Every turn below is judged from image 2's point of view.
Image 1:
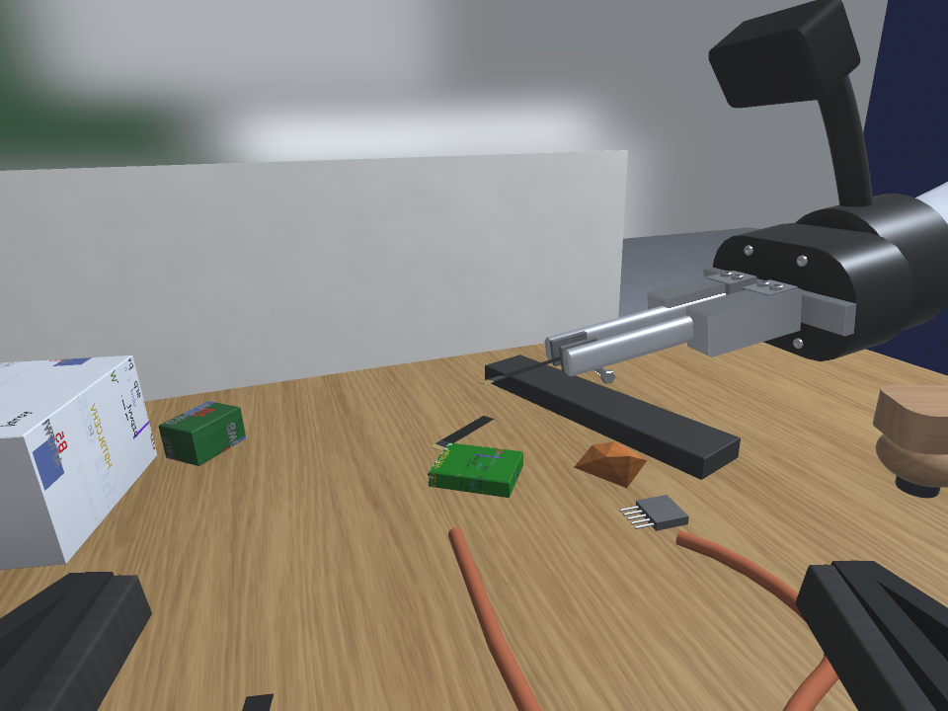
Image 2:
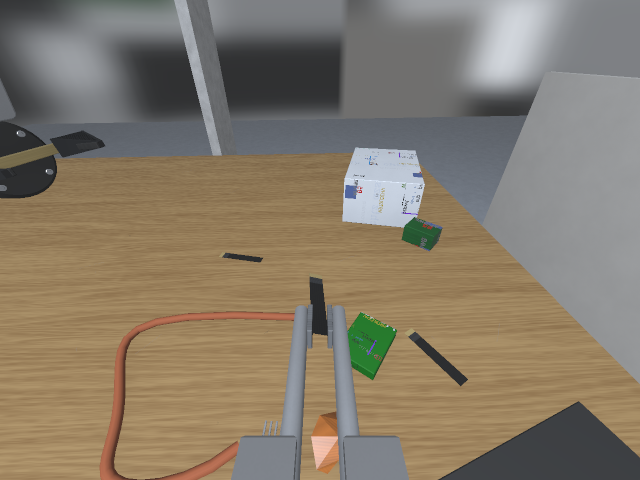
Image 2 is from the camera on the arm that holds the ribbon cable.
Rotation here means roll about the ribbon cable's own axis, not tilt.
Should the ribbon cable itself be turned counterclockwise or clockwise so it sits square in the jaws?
Counterclockwise
